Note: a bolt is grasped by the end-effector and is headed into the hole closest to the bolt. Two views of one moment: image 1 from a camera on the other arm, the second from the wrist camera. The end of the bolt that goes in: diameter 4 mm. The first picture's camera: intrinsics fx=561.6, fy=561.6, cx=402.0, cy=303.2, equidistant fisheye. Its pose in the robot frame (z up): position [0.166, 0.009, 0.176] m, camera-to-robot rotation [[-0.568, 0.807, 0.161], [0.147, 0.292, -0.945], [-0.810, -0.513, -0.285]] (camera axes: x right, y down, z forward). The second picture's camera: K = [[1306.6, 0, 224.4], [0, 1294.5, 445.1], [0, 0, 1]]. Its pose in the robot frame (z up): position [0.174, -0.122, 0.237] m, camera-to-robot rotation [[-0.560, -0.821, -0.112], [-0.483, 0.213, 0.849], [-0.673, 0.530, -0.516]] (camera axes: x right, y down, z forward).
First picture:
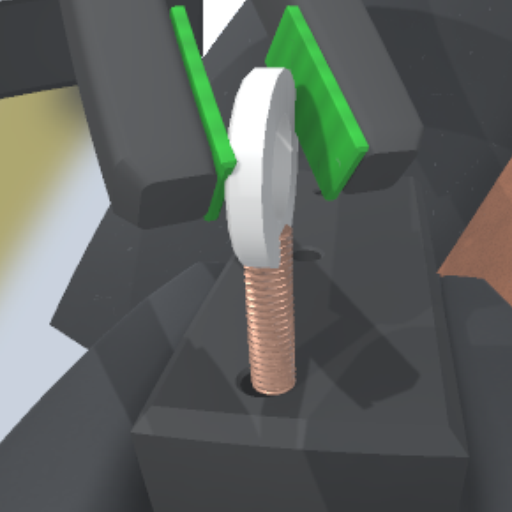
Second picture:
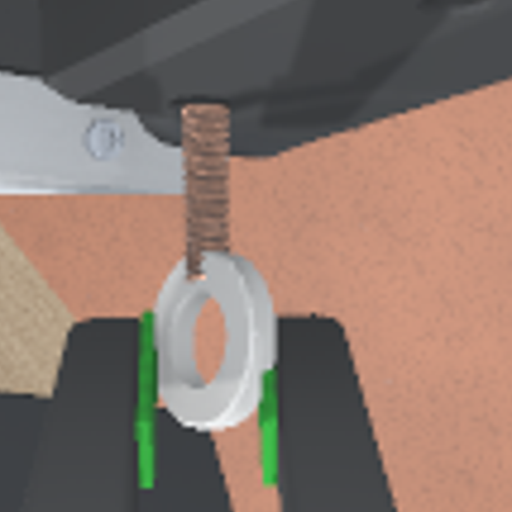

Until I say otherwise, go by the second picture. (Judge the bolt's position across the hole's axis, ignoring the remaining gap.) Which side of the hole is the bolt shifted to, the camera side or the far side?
The far side, 1.0 mm.
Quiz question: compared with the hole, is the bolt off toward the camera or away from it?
Away from it
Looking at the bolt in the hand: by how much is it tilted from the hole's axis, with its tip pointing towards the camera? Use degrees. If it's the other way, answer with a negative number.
0
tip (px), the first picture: [273, 382]
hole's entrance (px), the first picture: [263, 379]
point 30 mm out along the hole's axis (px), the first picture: [256, 21]
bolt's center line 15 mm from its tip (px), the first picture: [267, 221]
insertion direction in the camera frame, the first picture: [-0.08, 0.88, 0.47]
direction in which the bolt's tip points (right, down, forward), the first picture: [-0.08, 0.88, 0.47]
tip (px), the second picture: [205, 109]
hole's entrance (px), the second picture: [198, 104]
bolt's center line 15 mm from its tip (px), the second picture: [208, 289]
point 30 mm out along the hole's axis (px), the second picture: [204, 468]
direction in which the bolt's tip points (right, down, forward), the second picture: [-0.02, -1.00, 0.01]
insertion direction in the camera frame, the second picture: [-0.02, -1.00, 0.01]
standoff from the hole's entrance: 0.1 mm
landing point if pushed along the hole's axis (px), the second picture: [205, 107]
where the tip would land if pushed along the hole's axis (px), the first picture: [273, 383]
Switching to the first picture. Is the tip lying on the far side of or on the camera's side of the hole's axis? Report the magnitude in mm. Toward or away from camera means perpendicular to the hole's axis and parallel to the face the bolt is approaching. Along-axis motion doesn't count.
0.7 mm to the camera's side
